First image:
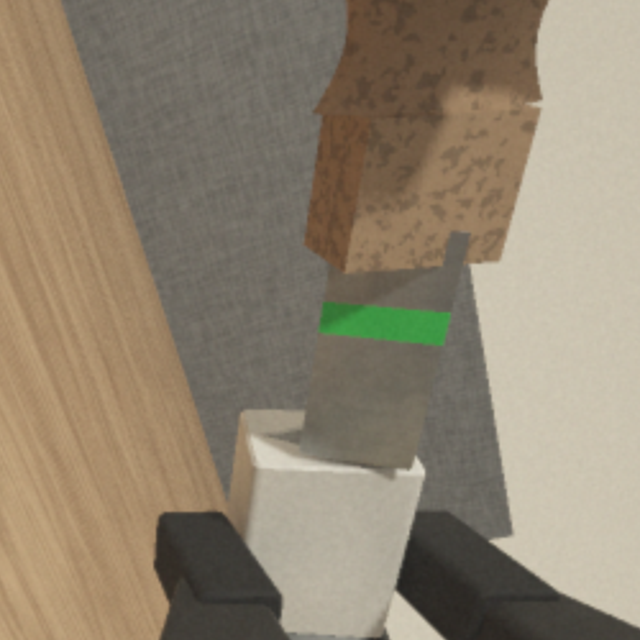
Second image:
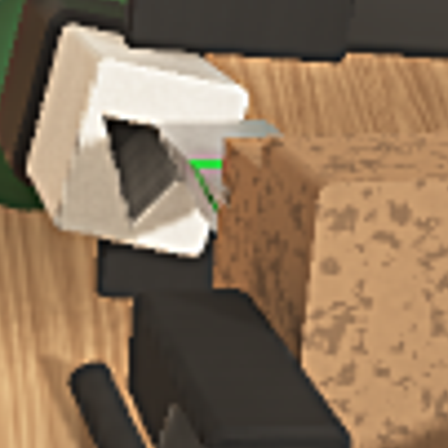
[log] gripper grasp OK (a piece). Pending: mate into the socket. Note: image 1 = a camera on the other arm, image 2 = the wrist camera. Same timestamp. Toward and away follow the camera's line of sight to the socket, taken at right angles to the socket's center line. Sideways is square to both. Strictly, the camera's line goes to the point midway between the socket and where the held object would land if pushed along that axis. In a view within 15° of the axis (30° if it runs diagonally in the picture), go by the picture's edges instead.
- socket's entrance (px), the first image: (326, 437)
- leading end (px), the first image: (357, 449)
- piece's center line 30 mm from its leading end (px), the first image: (419, 147)
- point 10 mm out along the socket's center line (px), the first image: (343, 351)
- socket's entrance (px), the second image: (151, 161)
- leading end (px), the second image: (204, 152)
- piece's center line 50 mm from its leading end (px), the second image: (410, 349)
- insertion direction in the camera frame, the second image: [-0.02, -0.34, 0.94]
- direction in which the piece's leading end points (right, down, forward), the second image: [-0.06, -0.37, 0.93]
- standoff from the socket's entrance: 0.9 mm
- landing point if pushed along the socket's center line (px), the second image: (202, 150)
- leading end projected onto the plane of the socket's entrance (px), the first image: (355, 456)
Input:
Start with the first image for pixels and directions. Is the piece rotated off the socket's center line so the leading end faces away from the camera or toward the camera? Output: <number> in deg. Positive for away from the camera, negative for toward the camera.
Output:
3
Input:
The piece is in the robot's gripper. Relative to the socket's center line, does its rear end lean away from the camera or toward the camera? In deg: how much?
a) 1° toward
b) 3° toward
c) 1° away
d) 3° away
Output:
b
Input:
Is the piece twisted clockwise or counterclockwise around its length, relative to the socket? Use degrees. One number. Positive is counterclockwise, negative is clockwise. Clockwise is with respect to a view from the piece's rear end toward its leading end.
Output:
13
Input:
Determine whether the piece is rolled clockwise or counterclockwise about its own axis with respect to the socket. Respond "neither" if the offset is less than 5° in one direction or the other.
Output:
counterclockwise
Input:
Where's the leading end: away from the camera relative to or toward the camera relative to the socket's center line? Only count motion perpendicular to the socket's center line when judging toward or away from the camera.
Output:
toward
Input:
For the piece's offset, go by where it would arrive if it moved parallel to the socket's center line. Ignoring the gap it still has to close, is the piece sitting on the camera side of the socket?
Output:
Yes
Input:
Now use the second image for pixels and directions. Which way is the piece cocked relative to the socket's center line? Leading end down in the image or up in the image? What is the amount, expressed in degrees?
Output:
up, 2°
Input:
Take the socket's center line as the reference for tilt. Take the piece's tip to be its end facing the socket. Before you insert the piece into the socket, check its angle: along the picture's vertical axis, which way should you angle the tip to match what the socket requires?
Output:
Down
